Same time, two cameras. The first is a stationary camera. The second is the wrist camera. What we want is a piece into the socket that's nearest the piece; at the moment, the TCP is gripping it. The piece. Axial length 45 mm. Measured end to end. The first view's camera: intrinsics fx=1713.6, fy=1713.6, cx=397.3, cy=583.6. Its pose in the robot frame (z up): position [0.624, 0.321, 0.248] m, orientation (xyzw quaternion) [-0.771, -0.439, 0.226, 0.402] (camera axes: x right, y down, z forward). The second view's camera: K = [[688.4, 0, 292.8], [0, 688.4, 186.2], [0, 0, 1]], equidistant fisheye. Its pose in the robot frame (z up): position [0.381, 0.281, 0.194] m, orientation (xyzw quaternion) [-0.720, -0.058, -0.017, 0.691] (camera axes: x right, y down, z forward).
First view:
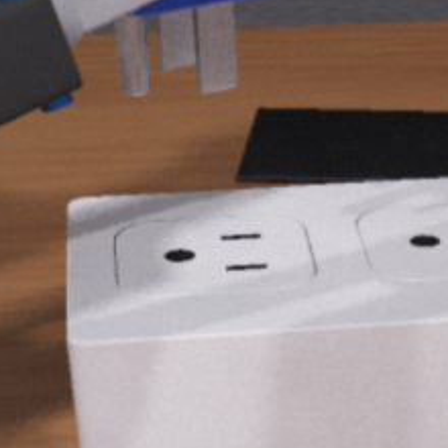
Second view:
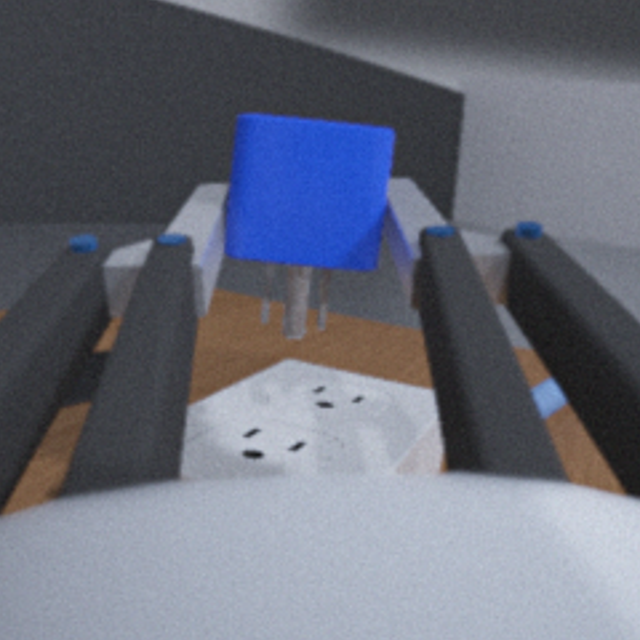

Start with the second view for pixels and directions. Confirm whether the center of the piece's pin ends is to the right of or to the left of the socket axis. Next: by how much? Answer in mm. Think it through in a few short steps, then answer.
Tip at (292, 329), socket at (264, 446)
Gap along the axis ≈ 32.0 mm
Pushed straight in, it lands at (278, 461)
Its miss has a component of 15.0 px right
Scale that way ≈ 4.27 px/mm
Offset = 15.0 / 4.27 = 3.5 mm
Answer: right, 3.5 mm
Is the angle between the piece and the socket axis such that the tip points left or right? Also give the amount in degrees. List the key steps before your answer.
Tip at (292, 329)
30 mm back along its center line: (307, 192)
If it were straight, that would be at (307, 192)
The difference has a component of 0.0 px right
At about 4.7 px/mm, that's 0.0 / 4.7 = 0.0 mm
Its tail end leans asin(0.0 / 30) = 0° that way
Answer: 0°
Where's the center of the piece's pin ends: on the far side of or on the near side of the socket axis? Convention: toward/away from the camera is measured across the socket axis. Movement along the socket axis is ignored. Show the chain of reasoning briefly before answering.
The second view: tip at (292, 329), socket at (264, 446)
The first view: tip at (169, 84), socket at (214, 253)
Let g be the gap along the axis, d the offset away from the second view's camera, and s the offset to the right in the second view
s ≈ 3.5 mm
In the second view it looks 26.0 mm out along the axis: 0.91 g + 0.41 d = 26.0
In the first view it looks -5.4 mm across the axis (right is positive): 0.89 d + 0.45 s = -5.4
Solving: g = 32.1 mm, d = -7.8 mm
Answer: near side
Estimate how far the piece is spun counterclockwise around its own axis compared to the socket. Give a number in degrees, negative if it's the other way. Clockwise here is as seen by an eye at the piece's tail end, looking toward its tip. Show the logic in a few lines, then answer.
Across its tip, its midline runs from (260, 326) to (325, 332)
Matched to the socket, that would run from (264, 323) to (322, 335)
So it's rolled about 26° counterclockwise
Answer: 26
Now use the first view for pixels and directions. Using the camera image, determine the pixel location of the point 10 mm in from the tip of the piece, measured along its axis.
(164, 21)
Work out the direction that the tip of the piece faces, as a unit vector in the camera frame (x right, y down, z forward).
[0.00, 0.82, 0.57]
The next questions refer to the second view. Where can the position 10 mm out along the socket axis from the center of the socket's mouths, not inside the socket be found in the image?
(268, 408)
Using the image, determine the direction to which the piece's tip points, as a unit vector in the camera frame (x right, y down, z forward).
[-0.10, 0.99, 0.04]
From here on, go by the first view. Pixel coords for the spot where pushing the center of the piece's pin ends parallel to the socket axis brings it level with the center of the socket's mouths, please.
(182, 271)
